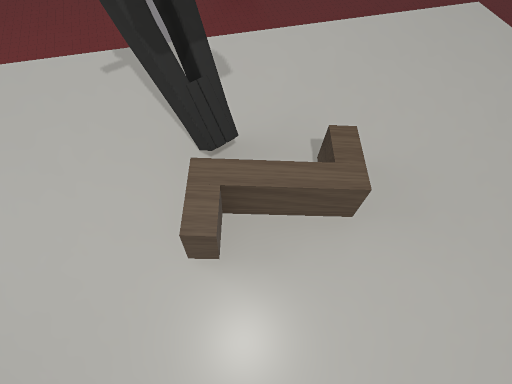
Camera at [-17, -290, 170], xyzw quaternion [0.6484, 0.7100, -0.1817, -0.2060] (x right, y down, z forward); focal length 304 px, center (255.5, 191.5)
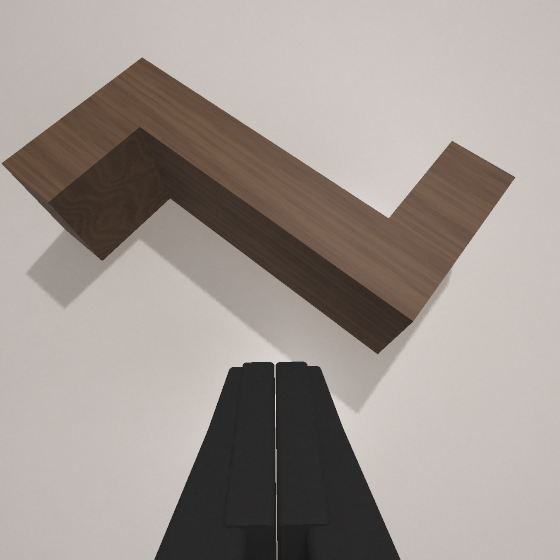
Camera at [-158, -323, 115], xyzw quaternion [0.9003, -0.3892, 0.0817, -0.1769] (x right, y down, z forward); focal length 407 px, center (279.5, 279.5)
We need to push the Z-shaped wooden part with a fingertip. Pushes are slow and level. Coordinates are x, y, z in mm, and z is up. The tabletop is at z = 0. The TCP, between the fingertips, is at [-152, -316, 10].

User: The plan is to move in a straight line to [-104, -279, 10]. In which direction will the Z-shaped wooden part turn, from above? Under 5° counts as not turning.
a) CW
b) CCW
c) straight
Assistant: b
